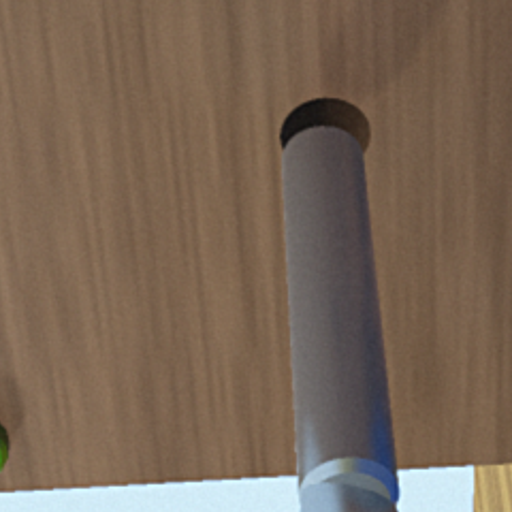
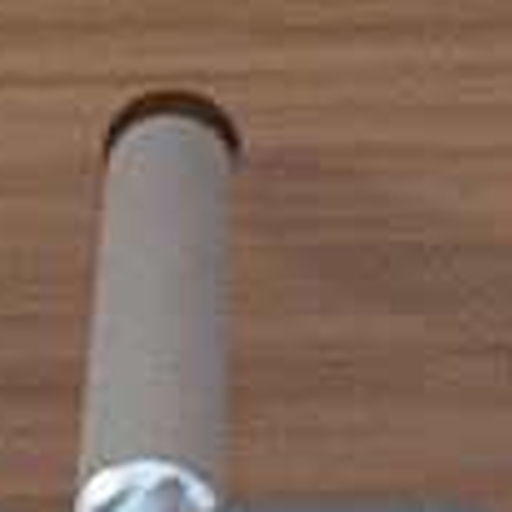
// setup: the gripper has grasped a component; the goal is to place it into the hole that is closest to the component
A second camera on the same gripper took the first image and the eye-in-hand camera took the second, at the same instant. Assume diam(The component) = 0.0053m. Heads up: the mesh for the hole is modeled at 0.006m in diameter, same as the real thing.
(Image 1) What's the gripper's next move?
It's lined up and straight, so push it straight in.
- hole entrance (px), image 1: (325, 135)
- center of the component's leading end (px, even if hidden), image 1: (322, 155)
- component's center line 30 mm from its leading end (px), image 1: (348, 481)
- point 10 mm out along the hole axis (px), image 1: (332, 227)
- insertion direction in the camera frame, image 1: [-0.03, -0.60, 0.80]
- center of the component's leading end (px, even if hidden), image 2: (170, 167)
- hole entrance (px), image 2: (172, 152)
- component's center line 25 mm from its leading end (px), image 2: (152, 447)
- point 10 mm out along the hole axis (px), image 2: (166, 252)
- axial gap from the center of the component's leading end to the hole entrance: 2.3 mm
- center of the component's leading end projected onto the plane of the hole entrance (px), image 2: (171, 146)
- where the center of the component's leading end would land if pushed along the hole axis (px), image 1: (320, 136)
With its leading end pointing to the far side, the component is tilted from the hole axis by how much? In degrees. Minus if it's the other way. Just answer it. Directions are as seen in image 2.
0
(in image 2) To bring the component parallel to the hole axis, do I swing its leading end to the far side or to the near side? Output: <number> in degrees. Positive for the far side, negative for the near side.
0
